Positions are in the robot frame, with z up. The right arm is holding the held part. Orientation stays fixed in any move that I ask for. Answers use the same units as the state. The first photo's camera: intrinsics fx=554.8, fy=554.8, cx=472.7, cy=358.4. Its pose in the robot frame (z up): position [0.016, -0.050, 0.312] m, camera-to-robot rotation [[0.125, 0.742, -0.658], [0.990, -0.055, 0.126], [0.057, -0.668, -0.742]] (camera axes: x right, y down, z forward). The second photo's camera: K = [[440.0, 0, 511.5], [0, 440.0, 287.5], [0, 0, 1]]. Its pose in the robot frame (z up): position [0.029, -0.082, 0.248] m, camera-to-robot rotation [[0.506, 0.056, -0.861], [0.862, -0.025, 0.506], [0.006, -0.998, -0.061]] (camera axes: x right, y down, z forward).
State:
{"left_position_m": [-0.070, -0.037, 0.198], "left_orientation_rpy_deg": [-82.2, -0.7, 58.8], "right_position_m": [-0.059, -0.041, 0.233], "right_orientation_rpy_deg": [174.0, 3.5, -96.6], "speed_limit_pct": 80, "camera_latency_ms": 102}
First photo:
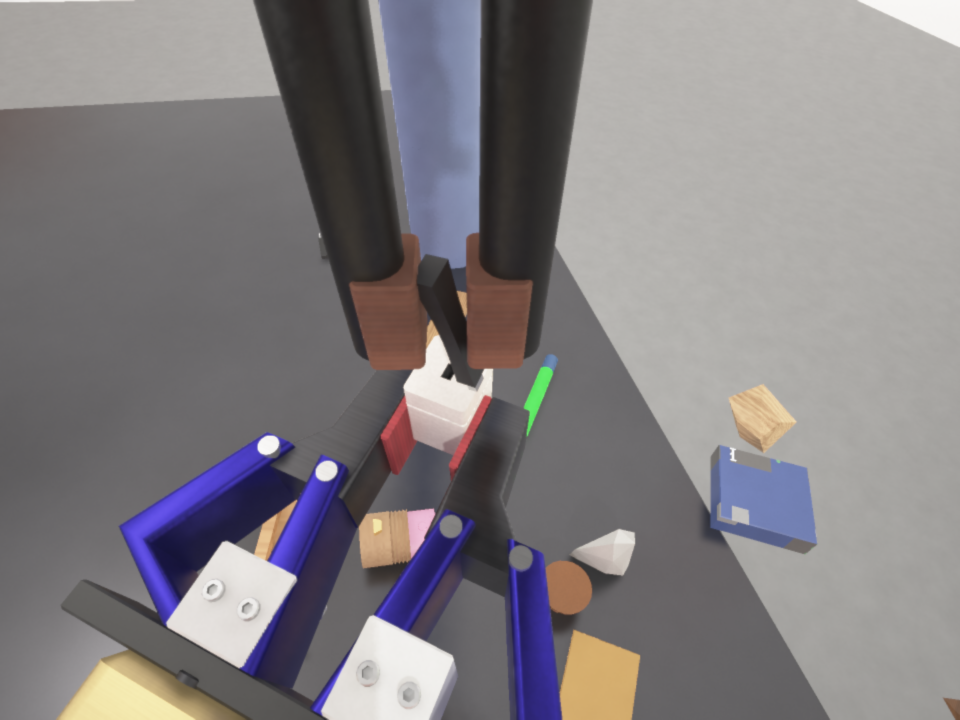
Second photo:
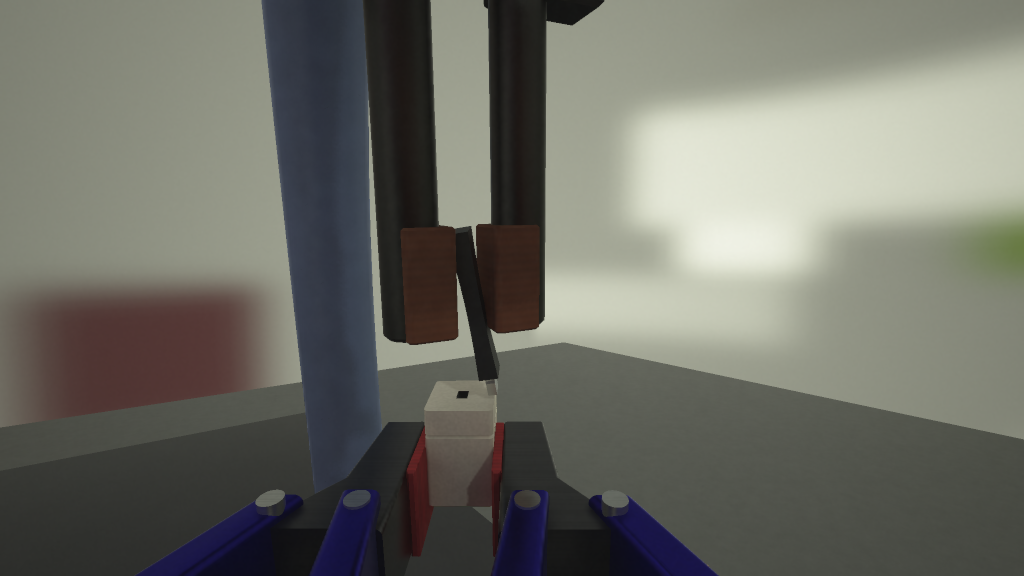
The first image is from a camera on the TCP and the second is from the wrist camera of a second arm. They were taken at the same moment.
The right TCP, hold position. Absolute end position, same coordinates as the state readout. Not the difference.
[-0.059, -0.041, 0.233]
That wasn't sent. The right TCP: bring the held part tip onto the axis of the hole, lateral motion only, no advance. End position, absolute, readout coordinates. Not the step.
[-0.064, -0.047, 0.233]
